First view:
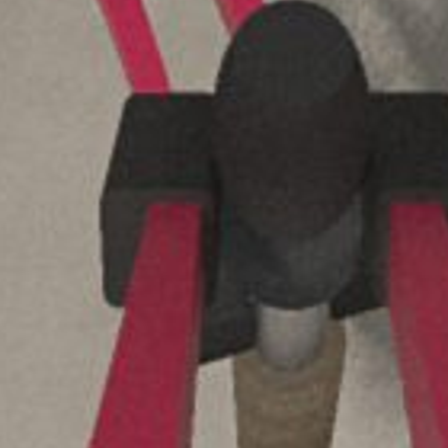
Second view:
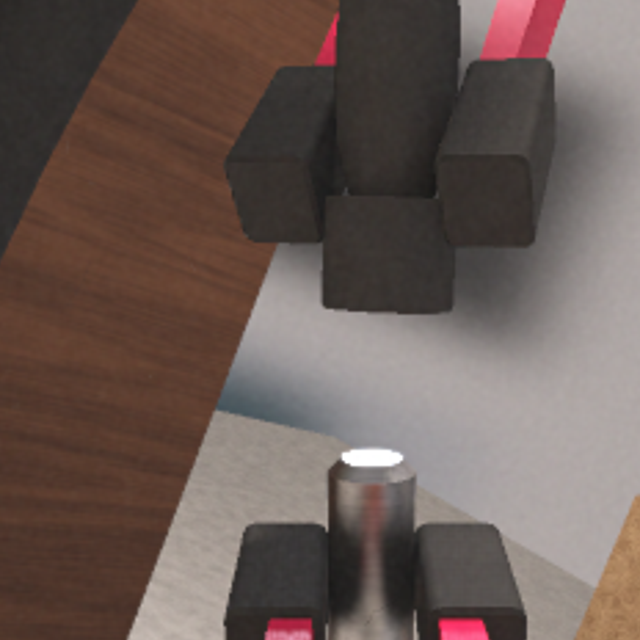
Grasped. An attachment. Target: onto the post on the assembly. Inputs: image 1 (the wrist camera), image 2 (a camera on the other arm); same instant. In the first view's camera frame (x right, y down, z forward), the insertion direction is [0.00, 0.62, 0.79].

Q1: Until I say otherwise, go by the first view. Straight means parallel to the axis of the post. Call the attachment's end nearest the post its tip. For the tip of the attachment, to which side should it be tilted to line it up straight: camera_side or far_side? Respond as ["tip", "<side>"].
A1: ["tip", "camera_side"]
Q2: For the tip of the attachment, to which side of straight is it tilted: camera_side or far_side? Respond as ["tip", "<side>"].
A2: ["tip", "far_side"]
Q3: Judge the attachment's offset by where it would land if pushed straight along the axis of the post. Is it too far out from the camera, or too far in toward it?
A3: Too far in toward the camera, 4.1 mm.
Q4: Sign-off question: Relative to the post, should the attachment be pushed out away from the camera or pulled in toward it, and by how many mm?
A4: Out away from the camera, 4.1 mm
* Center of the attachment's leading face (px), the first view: (291, 240)
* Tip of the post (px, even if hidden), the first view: (292, 263)
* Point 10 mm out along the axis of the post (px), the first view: (293, 228)
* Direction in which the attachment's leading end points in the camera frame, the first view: [0.02, 0.56, 0.83]
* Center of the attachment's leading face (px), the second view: (386, 309)
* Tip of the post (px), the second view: (371, 457)
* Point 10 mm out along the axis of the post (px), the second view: (372, 370)
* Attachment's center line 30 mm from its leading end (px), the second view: (398, 34)
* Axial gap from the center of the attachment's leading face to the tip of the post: 16.3 mm
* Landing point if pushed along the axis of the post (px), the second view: (385, 449)
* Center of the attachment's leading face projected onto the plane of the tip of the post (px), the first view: (288, 297)
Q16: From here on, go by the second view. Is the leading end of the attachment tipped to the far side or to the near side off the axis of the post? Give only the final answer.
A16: Near side
